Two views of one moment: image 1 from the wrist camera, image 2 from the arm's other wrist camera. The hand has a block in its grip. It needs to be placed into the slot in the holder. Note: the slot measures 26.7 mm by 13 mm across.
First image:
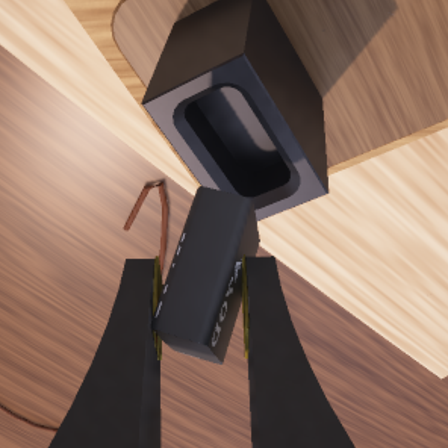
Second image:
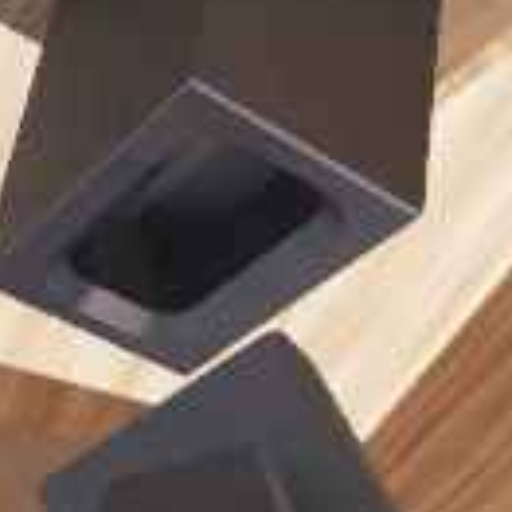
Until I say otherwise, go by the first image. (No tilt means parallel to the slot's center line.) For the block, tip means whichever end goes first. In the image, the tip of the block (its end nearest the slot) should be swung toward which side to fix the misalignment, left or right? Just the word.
left
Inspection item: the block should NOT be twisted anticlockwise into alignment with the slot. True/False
False
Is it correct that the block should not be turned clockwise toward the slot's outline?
Yes
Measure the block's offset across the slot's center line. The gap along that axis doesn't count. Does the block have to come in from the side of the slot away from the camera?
Yes
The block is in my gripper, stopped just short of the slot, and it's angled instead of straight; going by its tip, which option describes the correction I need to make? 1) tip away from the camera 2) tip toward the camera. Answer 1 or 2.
1
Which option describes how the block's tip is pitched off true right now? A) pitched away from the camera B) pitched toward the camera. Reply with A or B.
B
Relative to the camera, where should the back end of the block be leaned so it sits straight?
Toward the camera
